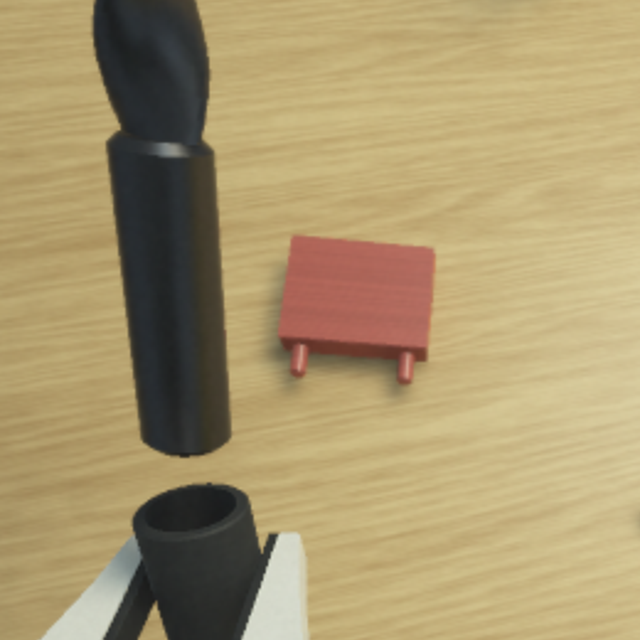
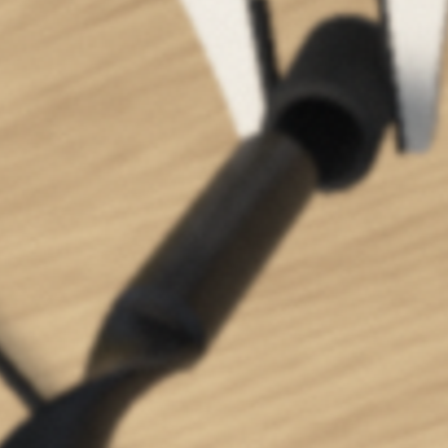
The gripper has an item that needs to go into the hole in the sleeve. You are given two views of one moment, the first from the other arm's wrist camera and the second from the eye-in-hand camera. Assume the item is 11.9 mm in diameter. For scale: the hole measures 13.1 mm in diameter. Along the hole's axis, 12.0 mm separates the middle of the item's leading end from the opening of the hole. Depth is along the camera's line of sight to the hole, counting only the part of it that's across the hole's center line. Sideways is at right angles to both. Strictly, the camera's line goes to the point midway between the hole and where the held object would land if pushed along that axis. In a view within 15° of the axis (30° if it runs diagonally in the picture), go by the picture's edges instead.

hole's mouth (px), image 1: (191, 508)
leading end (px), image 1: (187, 442)
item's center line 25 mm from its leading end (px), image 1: (171, 264)
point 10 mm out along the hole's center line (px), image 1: (175, 449)
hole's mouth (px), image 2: (318, 140)
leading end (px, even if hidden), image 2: (277, 169)
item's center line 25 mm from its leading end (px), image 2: (204, 267)
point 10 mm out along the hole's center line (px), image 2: (303, 172)
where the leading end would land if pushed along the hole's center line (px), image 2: (296, 130)
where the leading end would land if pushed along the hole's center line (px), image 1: (206, 514)

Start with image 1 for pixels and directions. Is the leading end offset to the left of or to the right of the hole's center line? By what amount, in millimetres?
right, 1.8 mm

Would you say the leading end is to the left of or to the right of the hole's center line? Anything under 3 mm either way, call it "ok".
ok

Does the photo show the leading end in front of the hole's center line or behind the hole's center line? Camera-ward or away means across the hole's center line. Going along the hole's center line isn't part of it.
in front

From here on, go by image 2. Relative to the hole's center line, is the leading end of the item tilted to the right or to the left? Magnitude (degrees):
right, 6°
